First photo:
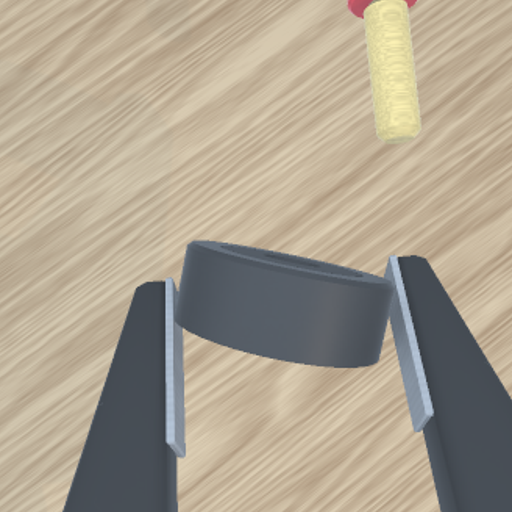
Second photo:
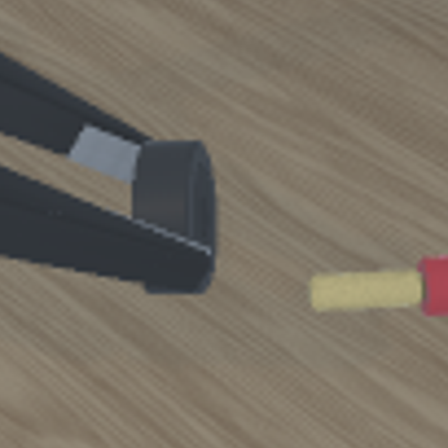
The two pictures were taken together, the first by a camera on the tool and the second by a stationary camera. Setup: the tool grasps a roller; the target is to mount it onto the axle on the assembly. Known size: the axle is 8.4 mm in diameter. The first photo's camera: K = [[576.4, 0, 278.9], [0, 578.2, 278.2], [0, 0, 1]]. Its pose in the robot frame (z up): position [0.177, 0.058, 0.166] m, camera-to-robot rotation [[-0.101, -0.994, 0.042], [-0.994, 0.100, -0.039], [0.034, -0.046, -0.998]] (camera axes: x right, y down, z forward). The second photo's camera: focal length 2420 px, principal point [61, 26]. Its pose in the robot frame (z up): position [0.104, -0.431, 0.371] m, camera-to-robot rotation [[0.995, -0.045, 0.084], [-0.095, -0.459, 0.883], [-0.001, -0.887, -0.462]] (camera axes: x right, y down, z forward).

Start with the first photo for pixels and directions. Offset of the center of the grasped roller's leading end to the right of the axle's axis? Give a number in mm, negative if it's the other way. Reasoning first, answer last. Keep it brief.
Leading end at [292, 260], axle at [399, 139]
Gap along the axis ≈ 21.4 mm
Pushed straight on, it lands at [279, 139]
Its miss has a component of 119.1 px to the left
Scale that way ≈ 5.52 px/mm
Offset = 119.1 / 5.52 = 21.6 mm
Answer: -21.6
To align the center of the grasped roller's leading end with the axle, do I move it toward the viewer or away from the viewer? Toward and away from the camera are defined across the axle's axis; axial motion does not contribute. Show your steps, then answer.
The first photo: leading end at [292, 260], axle at [399, 139]
The second photo: leading end at [203, 216], axle at [309, 293]
Let g be the gap along the axis, d the offset away from the first photo's camera, and s the offset to the right in the first photo
s ≈ -21.6 mm
In the first photo it looks 17.4 mm out along the axis: 0.97 g + 0.25 d + 0.02 s = 17.4
In the second photo it looks -19.4 mm across the axis (down is positive): 0.91 d + 0.41 s = -19.4
Solving: g = 21.4 mm, d = -11.6 mm
Answer: away
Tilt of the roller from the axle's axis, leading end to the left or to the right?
right
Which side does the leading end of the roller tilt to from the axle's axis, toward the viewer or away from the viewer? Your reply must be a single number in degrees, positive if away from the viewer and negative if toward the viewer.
-6
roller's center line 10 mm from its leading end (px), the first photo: [280, 316]
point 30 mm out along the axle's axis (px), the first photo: [417, 297]
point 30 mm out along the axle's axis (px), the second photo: [180, 300]
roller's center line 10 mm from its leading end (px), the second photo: [162, 217]
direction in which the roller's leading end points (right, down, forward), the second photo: [0.97, -0.04, -0.25]
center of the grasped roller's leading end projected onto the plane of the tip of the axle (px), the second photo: [292, 211]
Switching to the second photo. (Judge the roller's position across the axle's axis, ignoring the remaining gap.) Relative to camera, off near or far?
Far
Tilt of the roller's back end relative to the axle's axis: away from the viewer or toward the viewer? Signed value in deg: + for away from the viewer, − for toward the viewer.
+19
